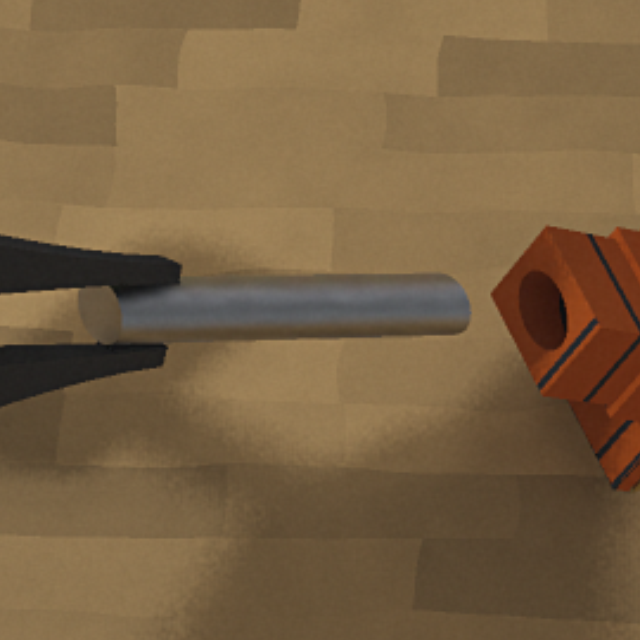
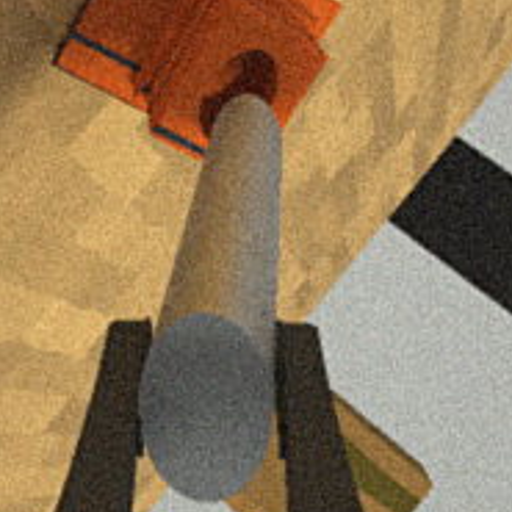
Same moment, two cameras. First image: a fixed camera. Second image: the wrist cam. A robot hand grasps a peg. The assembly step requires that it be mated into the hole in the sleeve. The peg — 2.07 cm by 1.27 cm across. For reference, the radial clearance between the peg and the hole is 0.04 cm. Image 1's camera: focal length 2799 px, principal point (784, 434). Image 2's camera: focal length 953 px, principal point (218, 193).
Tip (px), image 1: (446, 303)
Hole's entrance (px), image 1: (543, 310)
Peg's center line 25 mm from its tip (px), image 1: (345, 305)
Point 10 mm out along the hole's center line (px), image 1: (509, 304)
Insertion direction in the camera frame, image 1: [0.68, 0.09, 0.73]
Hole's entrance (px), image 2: (238, 97)
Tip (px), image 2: (245, 152)
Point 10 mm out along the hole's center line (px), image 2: (245, 115)
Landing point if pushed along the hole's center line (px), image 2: (228, 98)
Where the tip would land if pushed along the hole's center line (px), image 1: (540, 319)

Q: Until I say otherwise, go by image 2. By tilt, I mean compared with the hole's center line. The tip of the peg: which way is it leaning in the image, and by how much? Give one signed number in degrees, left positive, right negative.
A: -7.8°

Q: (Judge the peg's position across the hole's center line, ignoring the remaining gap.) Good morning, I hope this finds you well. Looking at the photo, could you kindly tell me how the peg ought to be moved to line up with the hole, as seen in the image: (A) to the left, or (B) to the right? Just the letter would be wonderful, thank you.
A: B

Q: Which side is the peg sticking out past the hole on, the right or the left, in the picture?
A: left

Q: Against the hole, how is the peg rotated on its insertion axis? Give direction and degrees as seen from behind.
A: Anticlockwise 30.5°

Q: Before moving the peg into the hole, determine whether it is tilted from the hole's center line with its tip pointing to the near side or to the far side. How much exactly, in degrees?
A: 8.4° to the far side

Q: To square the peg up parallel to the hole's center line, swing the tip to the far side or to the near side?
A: Near side

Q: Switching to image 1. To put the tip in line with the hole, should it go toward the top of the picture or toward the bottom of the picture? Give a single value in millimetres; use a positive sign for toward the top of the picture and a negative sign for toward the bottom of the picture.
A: 2.1
